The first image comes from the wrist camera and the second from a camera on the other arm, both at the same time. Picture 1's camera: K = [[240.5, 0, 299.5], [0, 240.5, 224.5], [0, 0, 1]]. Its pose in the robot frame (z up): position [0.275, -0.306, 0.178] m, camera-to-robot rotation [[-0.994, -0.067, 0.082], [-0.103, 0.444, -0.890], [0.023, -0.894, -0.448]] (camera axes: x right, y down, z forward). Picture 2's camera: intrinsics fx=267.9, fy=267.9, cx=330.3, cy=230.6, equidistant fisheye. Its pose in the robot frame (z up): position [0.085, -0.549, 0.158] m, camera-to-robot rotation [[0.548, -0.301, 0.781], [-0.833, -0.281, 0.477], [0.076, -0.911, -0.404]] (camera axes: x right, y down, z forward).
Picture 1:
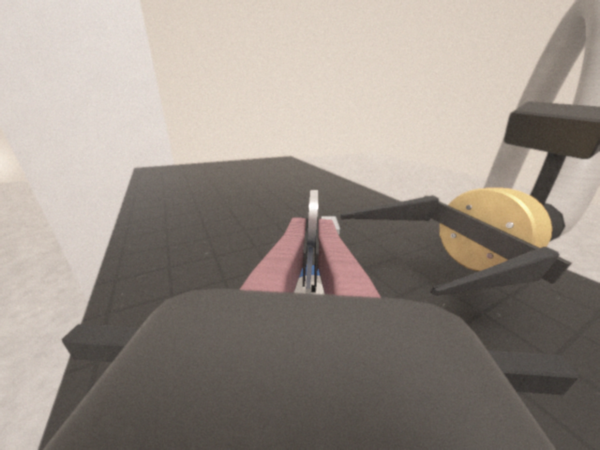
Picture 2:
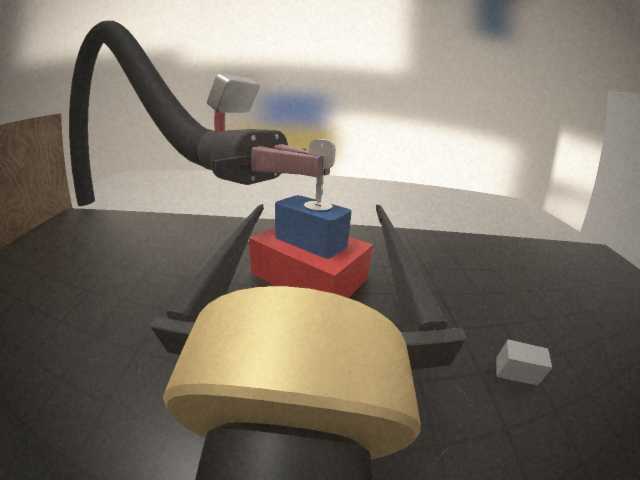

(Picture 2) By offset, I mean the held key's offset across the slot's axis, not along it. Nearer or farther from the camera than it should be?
farther

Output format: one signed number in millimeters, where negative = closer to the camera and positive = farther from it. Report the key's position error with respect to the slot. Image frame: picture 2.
4

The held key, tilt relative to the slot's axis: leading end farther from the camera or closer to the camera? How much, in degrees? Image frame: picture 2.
Farther, 1°

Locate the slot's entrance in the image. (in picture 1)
(313, 288)

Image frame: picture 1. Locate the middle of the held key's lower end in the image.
(308, 288)

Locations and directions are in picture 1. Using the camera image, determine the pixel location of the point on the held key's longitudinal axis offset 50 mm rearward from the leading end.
(313, 210)

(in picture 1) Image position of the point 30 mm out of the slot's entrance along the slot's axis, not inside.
(316, 245)

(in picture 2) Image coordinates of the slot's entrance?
(318, 205)

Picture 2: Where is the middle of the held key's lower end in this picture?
(318, 202)

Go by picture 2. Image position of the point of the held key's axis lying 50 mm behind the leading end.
(322, 148)

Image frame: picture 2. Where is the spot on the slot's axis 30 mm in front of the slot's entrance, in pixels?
(320, 172)

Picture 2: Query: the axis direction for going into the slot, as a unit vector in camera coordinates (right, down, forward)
[-0.08, 0.91, 0.40]

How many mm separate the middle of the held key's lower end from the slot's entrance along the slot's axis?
1 mm

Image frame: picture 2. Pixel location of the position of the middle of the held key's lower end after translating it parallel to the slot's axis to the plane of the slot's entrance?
(318, 204)

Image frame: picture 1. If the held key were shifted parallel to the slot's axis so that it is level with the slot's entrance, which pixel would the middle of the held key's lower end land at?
(307, 290)
